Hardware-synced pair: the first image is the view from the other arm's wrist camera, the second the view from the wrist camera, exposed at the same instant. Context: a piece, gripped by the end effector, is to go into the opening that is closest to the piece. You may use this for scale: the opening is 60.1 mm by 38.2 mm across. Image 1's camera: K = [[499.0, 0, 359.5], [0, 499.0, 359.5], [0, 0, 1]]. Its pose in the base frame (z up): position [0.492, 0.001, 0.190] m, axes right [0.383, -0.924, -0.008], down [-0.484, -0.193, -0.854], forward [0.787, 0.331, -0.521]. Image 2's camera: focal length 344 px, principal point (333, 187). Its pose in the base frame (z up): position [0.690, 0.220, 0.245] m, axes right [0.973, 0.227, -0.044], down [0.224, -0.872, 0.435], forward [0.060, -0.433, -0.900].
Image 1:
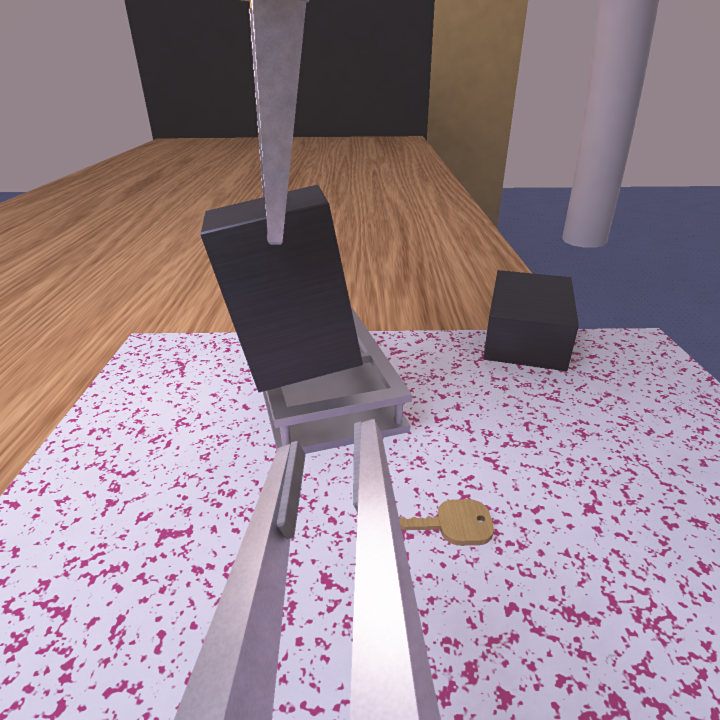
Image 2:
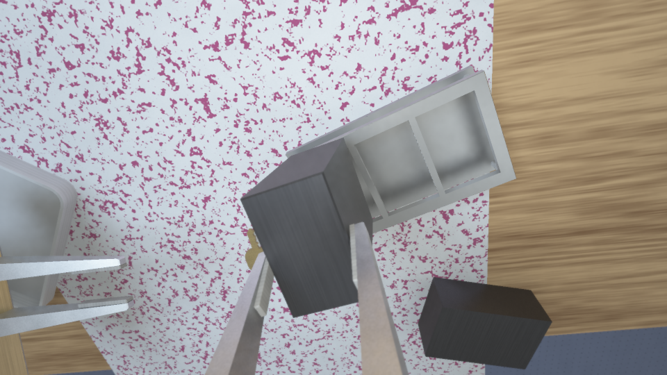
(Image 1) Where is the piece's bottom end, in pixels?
(307, 362)

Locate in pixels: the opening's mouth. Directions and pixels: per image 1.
(331, 379)

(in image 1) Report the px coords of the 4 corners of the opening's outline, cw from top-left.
(276, 370), (370, 355), (391, 387), (287, 406)

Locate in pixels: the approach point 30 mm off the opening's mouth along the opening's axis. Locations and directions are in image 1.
(330, 334)

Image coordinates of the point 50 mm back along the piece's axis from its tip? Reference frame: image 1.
(285, 282)

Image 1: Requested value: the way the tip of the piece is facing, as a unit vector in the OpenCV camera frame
[0.17, 0.82, 0.55]

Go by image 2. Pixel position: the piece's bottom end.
(332, 188)

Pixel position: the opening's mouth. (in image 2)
(341, 195)

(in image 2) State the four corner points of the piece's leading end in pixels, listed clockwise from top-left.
(292, 156), (343, 138), (371, 219), (323, 233)

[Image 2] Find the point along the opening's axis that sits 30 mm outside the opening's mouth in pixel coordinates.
(340, 216)

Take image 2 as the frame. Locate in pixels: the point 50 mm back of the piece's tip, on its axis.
(321, 215)

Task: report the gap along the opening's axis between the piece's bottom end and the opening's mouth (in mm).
14 mm

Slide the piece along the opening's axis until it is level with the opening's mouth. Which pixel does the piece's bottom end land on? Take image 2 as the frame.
(333, 179)

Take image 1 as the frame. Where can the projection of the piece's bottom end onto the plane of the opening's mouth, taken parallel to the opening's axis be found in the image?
(309, 382)

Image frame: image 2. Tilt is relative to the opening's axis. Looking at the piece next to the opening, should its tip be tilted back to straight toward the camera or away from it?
Its tip should be tilted back toward the camera.

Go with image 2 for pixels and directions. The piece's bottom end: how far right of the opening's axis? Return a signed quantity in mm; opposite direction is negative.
-7

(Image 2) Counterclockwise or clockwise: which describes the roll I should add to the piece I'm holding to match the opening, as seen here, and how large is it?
Counterclockwise, 6°.

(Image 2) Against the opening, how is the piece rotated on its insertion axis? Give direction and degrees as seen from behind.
Clockwise 6°

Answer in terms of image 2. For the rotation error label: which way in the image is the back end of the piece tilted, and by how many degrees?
Left, 5°

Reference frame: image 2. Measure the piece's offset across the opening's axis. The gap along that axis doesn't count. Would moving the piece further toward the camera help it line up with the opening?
No
